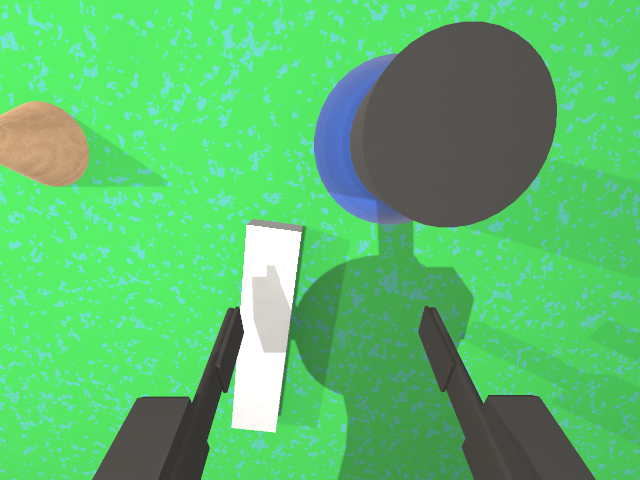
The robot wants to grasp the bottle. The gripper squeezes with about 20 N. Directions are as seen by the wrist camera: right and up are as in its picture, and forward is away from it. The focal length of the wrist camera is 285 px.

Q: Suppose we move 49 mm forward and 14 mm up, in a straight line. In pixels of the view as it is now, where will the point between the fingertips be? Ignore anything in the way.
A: [327, 270]

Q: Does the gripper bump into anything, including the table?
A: Yes
